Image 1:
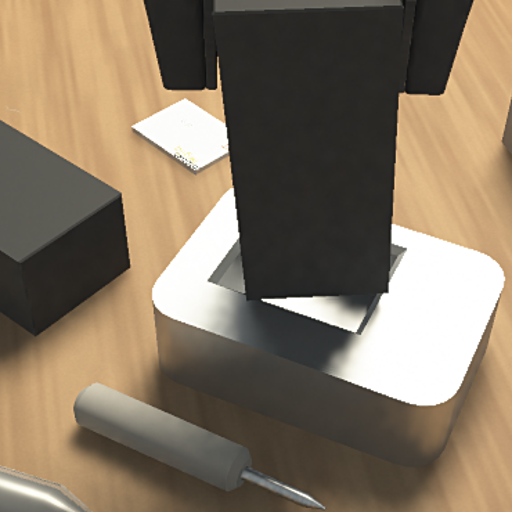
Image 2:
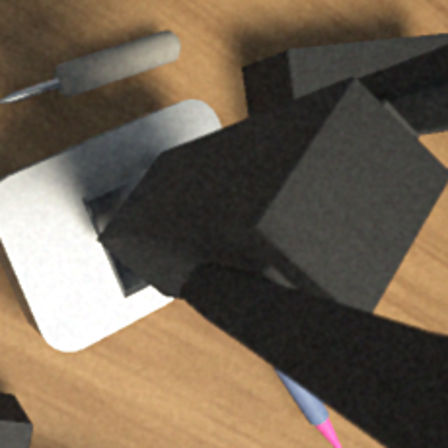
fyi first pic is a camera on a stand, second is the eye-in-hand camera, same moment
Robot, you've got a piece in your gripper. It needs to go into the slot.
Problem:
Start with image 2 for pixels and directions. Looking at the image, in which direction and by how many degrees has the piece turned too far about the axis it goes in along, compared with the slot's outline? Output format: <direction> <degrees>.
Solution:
counterclockwise 26
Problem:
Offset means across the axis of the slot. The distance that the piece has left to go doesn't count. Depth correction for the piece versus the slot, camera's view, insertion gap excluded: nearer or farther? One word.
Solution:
farther
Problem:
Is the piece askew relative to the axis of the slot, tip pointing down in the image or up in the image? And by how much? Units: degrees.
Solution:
Down, 5°
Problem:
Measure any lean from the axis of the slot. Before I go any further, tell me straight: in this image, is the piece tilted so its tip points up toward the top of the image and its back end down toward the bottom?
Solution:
No
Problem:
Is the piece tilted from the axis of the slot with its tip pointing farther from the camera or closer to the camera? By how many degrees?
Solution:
Farther, 1°
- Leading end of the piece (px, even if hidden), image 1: [314, 256]
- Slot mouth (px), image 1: [310, 264]
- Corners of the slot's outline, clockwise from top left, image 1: [268, 207], [399, 250], [356, 327], [216, 278]
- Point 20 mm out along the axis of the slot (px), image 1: [313, 207]
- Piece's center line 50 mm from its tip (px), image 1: [309, 107]
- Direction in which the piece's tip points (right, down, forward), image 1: [-0.02, 0.62, 0.79]
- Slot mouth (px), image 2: [160, 221]
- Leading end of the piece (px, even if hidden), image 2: [161, 223]
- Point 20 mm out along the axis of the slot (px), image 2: [189, 224]
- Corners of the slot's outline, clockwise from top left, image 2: [89, 201], [192, 153], [227, 240], [127, 292]
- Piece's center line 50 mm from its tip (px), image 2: [251, 212]
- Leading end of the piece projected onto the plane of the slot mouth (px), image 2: [157, 223]
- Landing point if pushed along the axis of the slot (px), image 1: [314, 265]
